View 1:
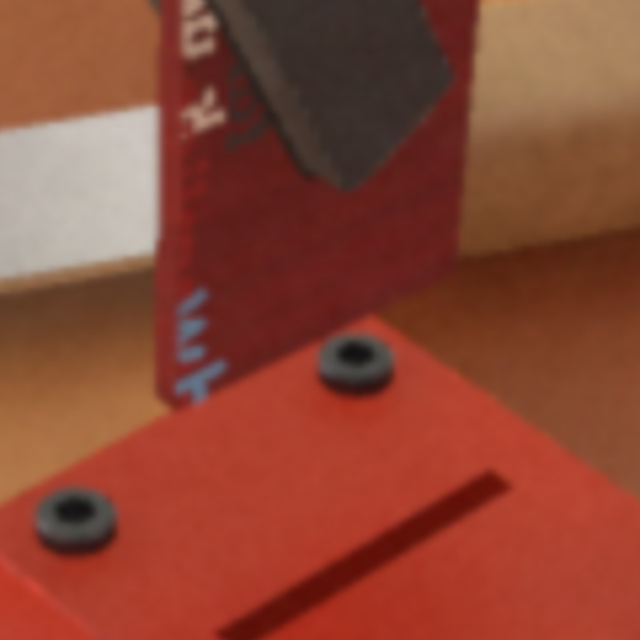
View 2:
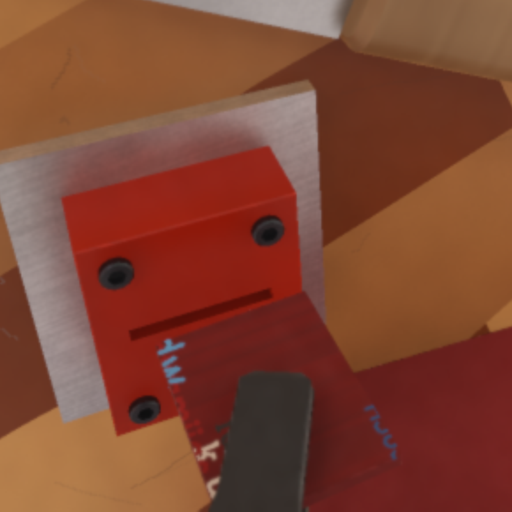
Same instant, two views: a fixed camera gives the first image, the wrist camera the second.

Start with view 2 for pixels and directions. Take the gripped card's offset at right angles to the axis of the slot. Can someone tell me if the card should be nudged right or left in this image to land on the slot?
It should be nudged left.
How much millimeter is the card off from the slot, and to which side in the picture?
3.9 mm to the right
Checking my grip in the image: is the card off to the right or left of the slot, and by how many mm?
Right, 3.9 mm
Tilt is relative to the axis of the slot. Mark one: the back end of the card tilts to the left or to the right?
right
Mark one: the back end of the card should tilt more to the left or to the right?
left
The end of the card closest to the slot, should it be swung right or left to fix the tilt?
It should be swung right.
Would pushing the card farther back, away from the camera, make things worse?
No
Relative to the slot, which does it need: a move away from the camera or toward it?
away
